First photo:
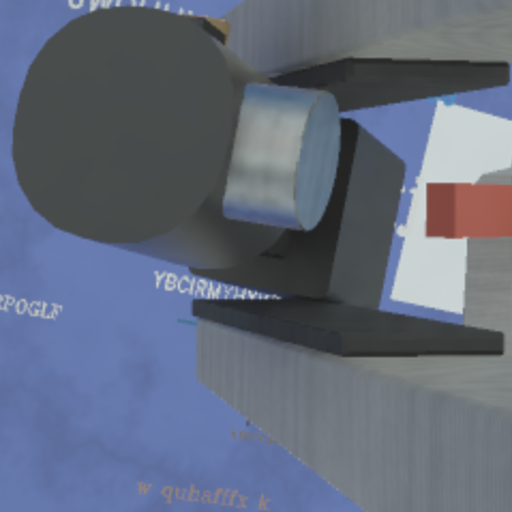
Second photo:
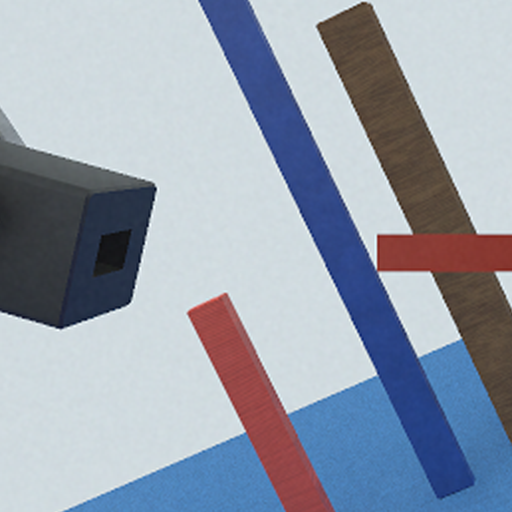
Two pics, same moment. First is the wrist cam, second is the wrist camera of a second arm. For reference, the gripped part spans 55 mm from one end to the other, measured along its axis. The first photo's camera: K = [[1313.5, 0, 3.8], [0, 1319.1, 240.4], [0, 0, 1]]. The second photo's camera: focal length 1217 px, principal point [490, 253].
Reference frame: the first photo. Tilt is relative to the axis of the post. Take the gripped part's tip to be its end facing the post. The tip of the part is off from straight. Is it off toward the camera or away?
away
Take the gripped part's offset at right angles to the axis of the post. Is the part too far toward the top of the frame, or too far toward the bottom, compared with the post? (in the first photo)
Too far toward the bottom
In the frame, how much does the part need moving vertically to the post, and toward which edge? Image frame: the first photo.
1.8 mm, toward the top edge
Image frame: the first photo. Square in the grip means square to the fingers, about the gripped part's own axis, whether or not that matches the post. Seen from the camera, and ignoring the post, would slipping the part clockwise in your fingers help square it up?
No
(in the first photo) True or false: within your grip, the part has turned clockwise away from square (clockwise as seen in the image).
True
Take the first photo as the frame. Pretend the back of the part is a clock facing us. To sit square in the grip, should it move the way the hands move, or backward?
It should move backward, 8°.
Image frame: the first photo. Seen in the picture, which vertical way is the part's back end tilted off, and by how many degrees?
Up, 7°
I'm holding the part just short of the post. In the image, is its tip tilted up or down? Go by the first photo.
Down
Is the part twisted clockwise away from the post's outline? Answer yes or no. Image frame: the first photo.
Yes
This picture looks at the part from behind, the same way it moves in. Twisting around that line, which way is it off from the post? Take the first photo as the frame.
Clockwise.
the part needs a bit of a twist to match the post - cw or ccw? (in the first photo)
ccw
